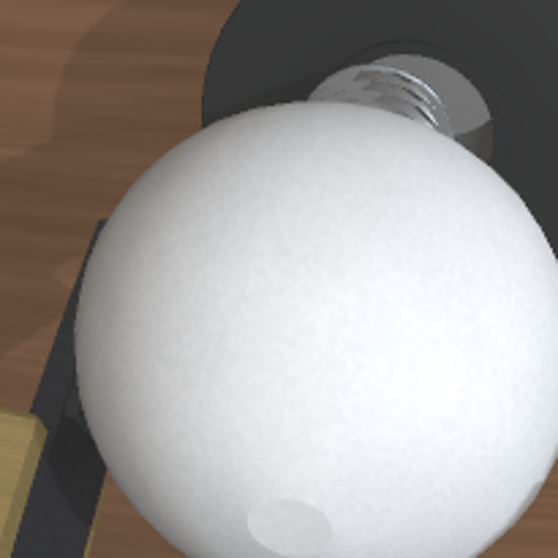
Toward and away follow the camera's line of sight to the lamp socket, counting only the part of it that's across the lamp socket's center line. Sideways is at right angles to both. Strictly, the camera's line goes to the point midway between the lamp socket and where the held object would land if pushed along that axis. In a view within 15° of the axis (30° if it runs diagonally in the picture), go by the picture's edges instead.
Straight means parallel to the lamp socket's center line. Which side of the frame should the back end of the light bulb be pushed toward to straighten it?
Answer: Left

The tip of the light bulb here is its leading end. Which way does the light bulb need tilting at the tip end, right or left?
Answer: Right

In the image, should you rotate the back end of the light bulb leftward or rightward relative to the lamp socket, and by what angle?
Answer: Leftward, 5.5°

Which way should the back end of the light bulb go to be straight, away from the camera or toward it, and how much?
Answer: Away from the camera, 3.4 degrees.

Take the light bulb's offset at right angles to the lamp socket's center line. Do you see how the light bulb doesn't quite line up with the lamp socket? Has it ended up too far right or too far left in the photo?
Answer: It's ended up too far left.

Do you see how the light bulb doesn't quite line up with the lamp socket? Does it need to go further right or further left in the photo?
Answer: It needs to go further right.

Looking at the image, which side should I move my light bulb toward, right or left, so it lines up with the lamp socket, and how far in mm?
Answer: Right, 5.1 mm
